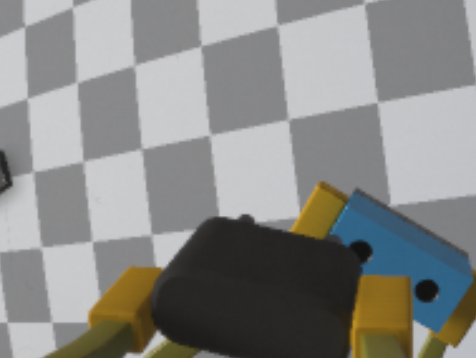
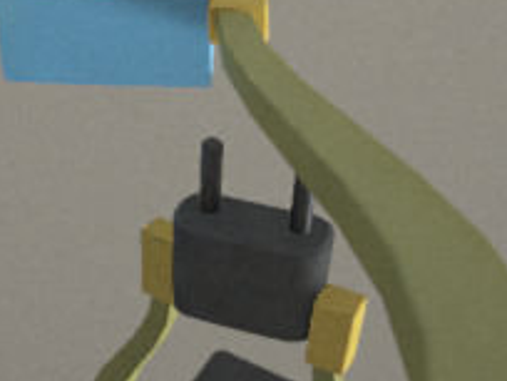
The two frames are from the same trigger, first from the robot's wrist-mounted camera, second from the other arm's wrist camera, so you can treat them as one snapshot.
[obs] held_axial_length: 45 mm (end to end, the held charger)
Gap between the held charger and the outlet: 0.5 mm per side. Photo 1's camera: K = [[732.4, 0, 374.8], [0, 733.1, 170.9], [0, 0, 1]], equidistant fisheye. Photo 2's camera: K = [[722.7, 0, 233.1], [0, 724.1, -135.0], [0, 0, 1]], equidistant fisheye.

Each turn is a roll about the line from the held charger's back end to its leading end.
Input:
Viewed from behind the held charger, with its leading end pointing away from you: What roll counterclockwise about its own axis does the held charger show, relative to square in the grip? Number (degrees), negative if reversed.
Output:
-12
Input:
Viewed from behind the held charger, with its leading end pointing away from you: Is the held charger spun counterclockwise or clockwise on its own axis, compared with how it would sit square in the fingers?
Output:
clockwise
